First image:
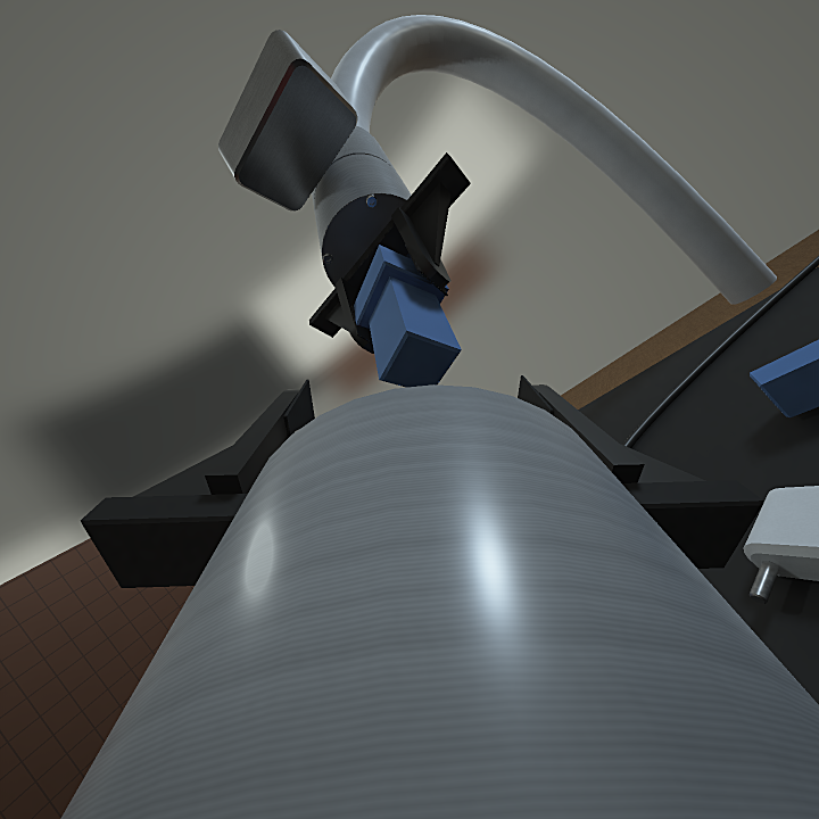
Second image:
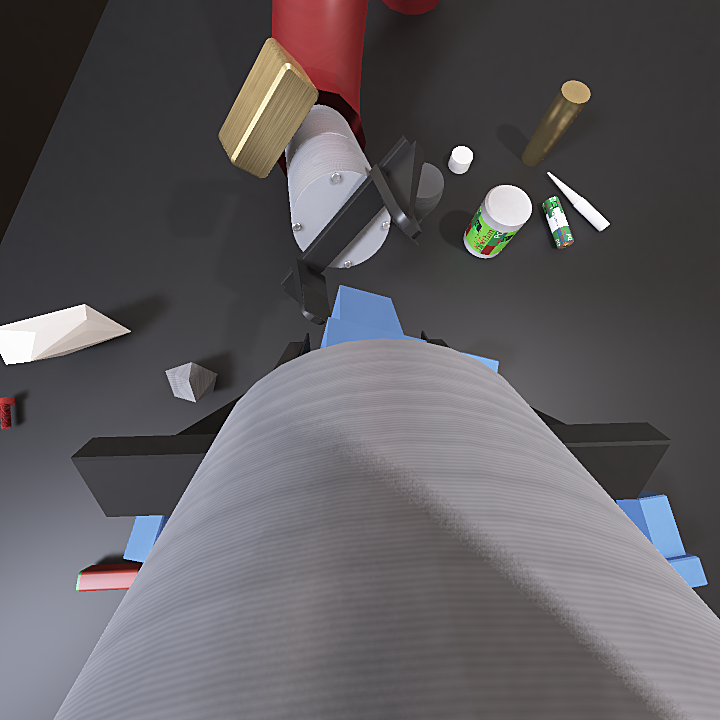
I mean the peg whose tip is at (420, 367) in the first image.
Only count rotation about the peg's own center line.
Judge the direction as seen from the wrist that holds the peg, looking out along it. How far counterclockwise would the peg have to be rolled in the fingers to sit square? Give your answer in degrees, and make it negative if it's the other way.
17

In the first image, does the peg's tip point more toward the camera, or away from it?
toward

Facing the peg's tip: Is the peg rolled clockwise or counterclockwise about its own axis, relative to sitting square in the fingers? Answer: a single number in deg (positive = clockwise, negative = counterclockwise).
-17

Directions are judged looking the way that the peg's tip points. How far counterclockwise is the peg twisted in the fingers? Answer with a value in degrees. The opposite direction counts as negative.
-17

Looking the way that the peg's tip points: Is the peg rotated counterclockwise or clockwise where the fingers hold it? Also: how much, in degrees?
clockwise, 17°
